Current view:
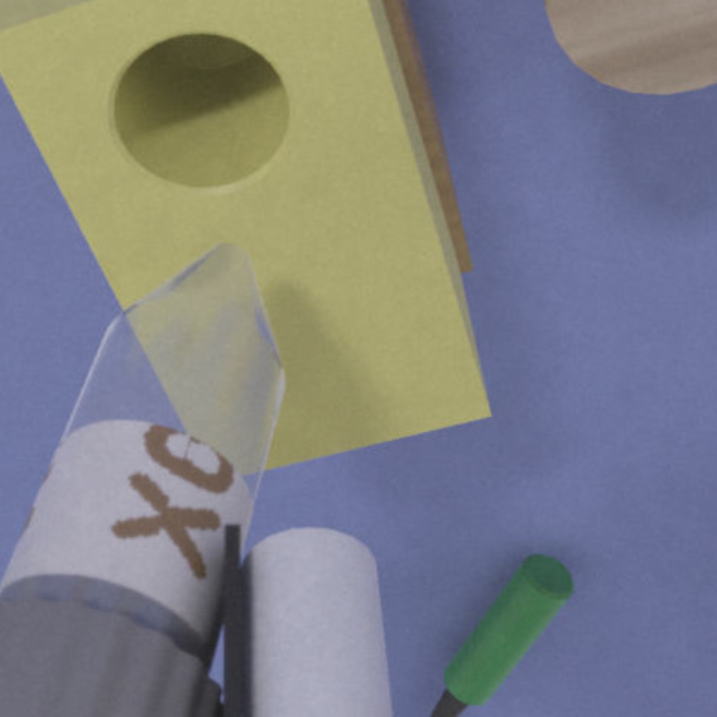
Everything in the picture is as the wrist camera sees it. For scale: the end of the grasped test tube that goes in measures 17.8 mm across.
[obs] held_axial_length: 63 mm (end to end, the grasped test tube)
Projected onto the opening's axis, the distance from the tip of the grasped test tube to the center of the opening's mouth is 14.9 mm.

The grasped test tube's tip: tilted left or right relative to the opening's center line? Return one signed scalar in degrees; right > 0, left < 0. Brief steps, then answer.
Tip at [229, 259]
50 mm back along its center line: [86, 682]
If it were straight, that would be at [228, 668]
The difference has a component of 143.3 px left
At about 13.33 px/mm, that's 143.3 / 13.33 = 10.8 mm
Its tail end leans asin(10.8 / 50) = 12° that way, so its tip points right
Answer: 12
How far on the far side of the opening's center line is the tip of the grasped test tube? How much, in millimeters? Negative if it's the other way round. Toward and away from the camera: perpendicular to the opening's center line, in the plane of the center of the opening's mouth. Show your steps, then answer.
Tip at [229, 259], opening at [201, 117]
Gap along the axis ≈ 14.9 mm
Pushed straight in, it lands at [230, 179]
Its miss has a component of 61.4 px away from the camera
Scale that way ≈ 7.82 px/mm
Offset = 61.4 / 7.82 = 7.9 mm
Answer: 7.9
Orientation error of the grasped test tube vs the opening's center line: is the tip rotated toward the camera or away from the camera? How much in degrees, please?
toward, 5°
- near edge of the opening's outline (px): [202, 36]
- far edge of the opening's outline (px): [200, 190]
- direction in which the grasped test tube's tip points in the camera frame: [0.22, -0.70, 0.68]
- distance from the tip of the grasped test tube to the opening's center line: 8.5 mm
